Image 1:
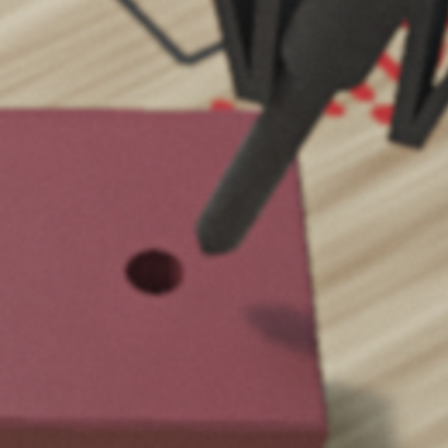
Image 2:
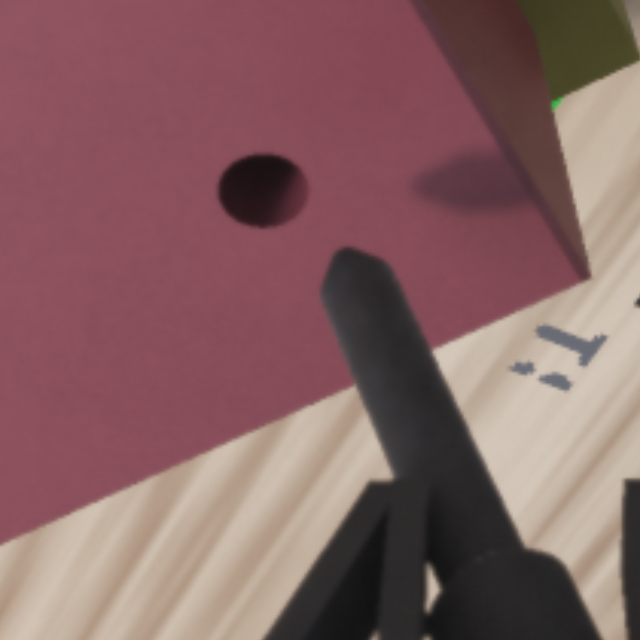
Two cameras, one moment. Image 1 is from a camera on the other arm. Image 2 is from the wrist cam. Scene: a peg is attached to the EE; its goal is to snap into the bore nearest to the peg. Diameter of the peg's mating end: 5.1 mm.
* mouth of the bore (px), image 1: [154, 272]
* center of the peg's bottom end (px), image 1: [209, 248]
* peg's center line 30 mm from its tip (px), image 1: [324, 59]
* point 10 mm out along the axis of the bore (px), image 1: [163, 208]
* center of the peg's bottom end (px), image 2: [345, 259]
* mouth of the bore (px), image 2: [263, 191]
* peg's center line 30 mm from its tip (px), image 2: [496, 598]
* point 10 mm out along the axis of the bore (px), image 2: [260, 281]
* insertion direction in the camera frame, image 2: [-0.09, -0.51, 0.85]
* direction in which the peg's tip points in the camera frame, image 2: [-0.33, -0.49, 0.81]
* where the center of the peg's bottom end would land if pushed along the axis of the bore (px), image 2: [343, 194]
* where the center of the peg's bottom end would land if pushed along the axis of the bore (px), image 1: [200, 295]

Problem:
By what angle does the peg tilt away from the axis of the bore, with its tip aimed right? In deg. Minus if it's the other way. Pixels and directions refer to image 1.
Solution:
-13

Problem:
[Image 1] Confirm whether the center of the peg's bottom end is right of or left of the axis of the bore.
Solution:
right

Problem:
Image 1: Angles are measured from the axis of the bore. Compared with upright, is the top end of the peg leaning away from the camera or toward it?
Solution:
toward

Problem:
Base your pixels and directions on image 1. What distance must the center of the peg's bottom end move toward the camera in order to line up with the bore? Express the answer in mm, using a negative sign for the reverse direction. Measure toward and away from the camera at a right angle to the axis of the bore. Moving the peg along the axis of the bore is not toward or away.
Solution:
-2.2

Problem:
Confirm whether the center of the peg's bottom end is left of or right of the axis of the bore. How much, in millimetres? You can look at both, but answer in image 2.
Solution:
right, 5.5 mm

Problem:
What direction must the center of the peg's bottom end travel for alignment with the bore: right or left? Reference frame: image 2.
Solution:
left
